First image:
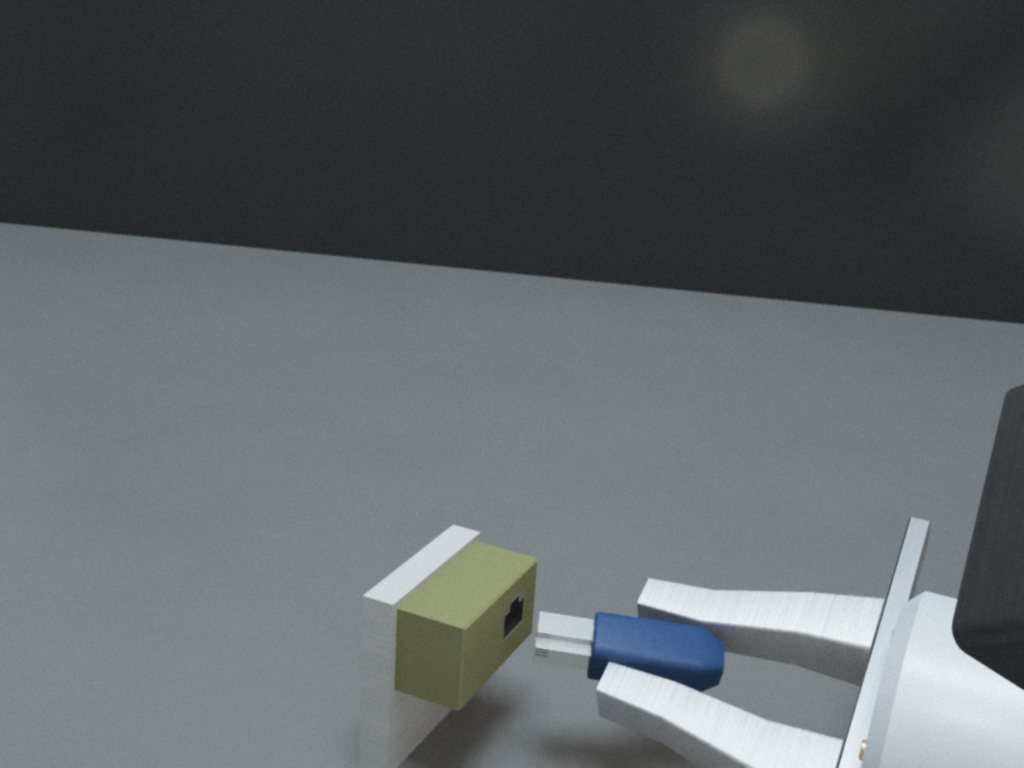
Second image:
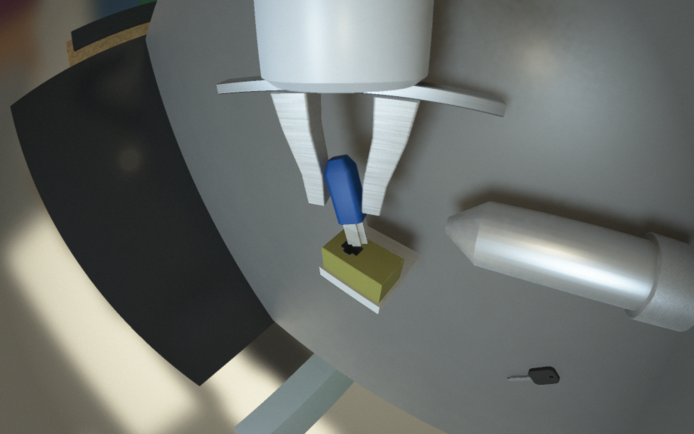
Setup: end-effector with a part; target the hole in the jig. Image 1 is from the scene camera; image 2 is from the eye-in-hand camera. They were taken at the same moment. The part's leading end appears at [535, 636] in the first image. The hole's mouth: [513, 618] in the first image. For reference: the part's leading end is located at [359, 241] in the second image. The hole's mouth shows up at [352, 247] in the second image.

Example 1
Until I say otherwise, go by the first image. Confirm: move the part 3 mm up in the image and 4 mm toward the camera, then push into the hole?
No. That move goes the wrong way. Tilt the part's tail end 8 degrees down in the image and 20 degrees toward the camera, pivoting on its tip. Roll it 23 degrees clockwise, as seen from its tail end. Move the part 3 mm up in the image and 4 mm away from the camera. Then guide it straight in.
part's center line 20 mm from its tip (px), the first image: [609, 647]
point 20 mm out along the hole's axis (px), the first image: [580, 638]
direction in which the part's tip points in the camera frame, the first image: [-0.99, -0.14, 0.03]
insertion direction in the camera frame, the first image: [-0.90, -0.19, 0.39]
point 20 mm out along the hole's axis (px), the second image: [352, 223]
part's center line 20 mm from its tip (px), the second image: [351, 210]
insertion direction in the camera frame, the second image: [0.01, 0.75, 0.67]
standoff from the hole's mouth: 9 mm
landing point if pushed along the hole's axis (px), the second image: [359, 251]
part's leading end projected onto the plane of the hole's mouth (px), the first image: [505, 626]
